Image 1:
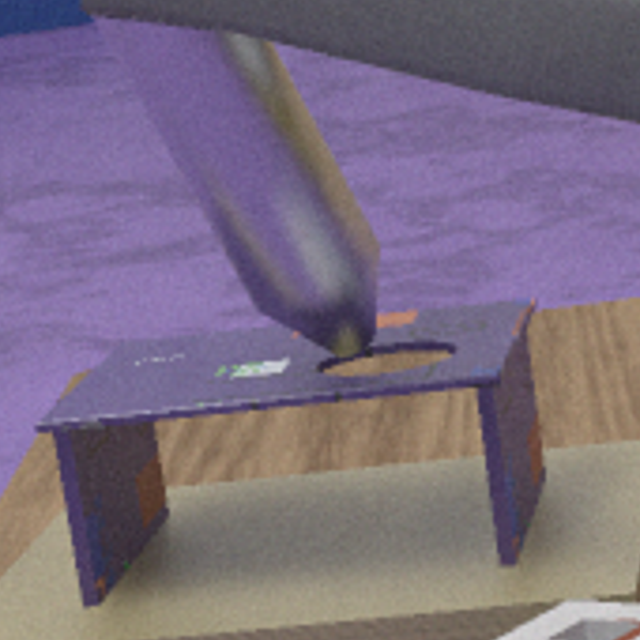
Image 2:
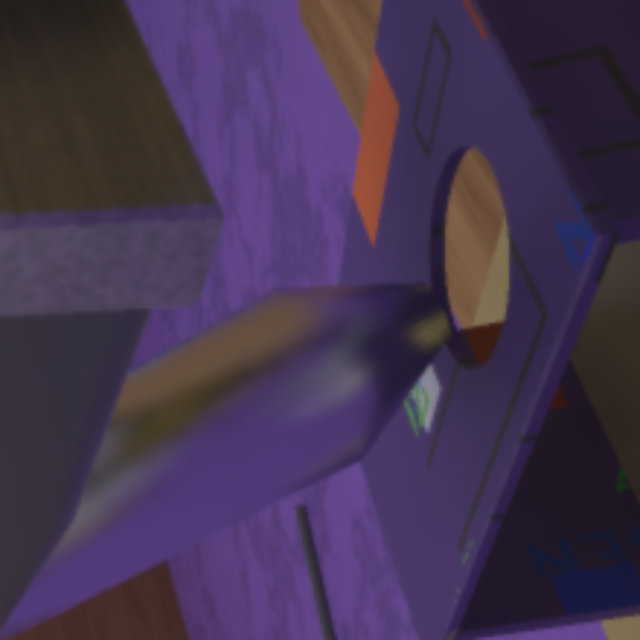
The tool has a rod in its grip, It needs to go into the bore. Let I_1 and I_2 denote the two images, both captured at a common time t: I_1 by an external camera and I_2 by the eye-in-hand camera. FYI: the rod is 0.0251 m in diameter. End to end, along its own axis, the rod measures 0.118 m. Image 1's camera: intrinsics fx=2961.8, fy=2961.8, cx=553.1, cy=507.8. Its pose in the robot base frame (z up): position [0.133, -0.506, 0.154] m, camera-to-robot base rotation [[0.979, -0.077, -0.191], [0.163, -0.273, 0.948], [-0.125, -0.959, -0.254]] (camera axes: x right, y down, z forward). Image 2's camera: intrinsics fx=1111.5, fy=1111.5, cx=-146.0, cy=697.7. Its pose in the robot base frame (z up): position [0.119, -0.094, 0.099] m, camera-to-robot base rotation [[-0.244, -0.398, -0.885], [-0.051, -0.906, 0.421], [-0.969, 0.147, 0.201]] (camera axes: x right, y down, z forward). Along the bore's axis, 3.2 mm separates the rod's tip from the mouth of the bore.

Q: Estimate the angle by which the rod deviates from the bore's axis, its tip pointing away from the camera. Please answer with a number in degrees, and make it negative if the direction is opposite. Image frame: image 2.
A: -7

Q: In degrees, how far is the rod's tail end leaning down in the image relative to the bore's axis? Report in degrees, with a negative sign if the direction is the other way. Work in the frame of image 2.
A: 20

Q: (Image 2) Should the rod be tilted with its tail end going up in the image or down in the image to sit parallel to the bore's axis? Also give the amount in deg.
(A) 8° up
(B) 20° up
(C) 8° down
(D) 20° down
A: B
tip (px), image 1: (356, 346)
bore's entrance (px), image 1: (386, 358)
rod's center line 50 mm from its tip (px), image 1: (224, 105)
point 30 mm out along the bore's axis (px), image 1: (363, 195)
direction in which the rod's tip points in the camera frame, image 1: [0.44, 0.82, 0.36]
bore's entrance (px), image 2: (466, 261)
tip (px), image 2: (436, 309)
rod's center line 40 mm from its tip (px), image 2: (140, 470)
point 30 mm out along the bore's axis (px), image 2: (210, 314)
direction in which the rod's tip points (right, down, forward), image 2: [0.82, -0.42, -0.37]
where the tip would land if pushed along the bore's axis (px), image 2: (463, 304)
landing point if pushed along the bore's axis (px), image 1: (359, 363)

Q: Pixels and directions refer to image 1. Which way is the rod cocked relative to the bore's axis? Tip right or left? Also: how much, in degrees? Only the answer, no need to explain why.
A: right, 20°

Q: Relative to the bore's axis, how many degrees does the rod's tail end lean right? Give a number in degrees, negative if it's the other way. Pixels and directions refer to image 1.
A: -20

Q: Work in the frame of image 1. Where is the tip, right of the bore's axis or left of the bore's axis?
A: left

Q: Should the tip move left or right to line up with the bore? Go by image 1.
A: right

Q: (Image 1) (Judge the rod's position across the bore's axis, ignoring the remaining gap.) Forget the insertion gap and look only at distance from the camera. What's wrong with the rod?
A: Too close to the camera.

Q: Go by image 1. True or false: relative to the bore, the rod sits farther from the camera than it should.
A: False
